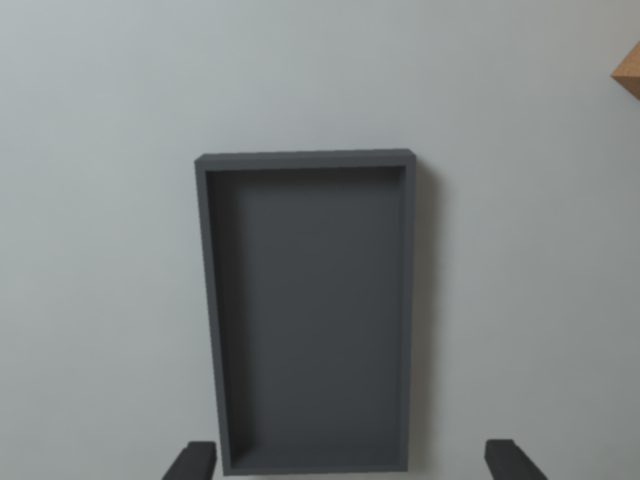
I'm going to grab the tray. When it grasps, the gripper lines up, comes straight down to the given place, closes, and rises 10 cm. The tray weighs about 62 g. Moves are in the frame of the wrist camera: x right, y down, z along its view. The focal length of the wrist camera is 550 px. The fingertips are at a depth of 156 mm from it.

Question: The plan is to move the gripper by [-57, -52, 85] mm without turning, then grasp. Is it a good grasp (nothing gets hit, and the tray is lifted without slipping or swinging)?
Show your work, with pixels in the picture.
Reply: Open fingertips: [123, 257] and [296, 256]
Their height above the table: 6 mm
Way in: clear.
The fingers overlap it by 13 mm from their tips.
Width at the pads: 3 mm
Once gripped, the pads press on it head-on.
Weight: about 62 g
Center of mass: [311, 317], 52 mm horizontally from the middle of where it's gripped
The pads can hold that.
Answer: Yes.

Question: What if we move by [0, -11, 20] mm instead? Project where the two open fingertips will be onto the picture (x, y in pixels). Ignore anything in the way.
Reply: [228, 391] and [465, 390]

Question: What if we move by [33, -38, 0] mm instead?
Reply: [333, 317] and [600, 316]

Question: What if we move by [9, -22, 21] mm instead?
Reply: [257, 356] and [492, 355]

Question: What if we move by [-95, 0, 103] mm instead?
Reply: [56, 367] and [218, 366]
